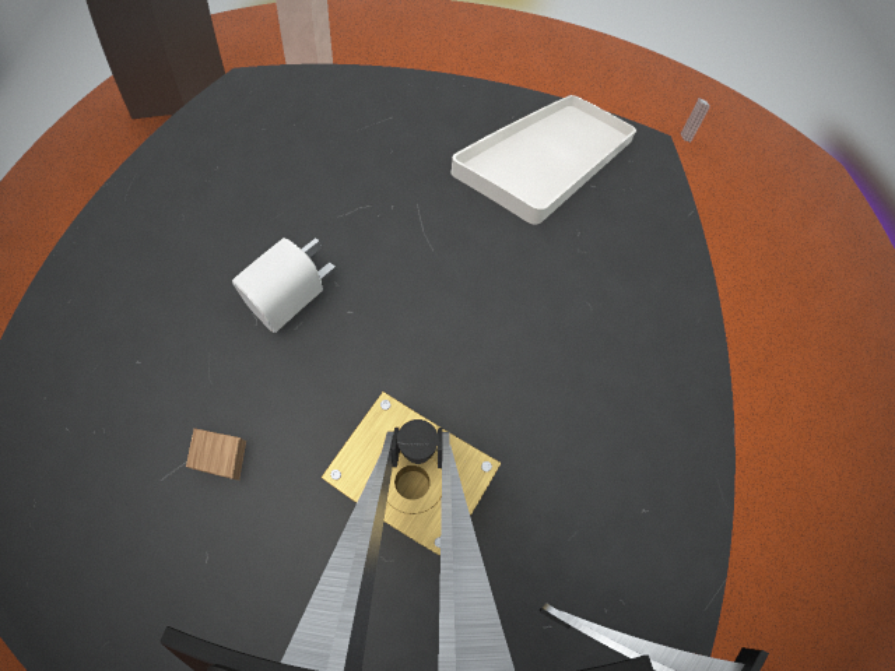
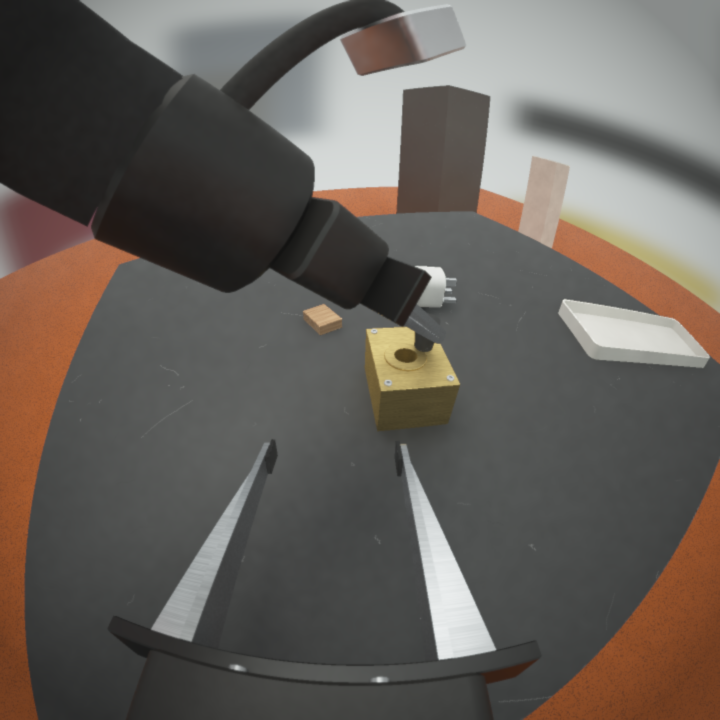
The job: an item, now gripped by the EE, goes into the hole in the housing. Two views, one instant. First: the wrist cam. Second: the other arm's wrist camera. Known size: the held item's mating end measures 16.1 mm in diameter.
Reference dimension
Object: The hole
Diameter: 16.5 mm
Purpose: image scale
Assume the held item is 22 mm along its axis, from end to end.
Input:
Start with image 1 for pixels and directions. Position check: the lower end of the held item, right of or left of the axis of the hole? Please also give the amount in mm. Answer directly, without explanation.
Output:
2.4 mm right
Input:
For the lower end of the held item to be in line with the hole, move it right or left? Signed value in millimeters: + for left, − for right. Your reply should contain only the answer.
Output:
2.4
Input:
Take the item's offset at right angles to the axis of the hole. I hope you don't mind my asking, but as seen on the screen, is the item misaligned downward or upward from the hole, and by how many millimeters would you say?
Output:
Upward, 15.2 mm
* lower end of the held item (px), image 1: [418, 449]
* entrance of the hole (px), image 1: [412, 482]
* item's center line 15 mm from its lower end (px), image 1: [417, 442]
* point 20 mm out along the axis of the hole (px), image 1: [411, 477]
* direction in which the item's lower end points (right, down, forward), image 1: [-0.07, 0.49, 0.87]
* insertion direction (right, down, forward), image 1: [-0.07, 0.47, 0.88]
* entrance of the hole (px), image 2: [405, 355]
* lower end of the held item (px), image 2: [423, 346]
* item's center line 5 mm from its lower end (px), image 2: [424, 340]
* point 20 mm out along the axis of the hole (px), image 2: [408, 331]
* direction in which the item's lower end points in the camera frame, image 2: [-0.04, 0.78, 0.62]
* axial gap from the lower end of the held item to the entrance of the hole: 2.5 mm
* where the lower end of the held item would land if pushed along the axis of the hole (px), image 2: [422, 349]
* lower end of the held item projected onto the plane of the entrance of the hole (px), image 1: [418, 450]
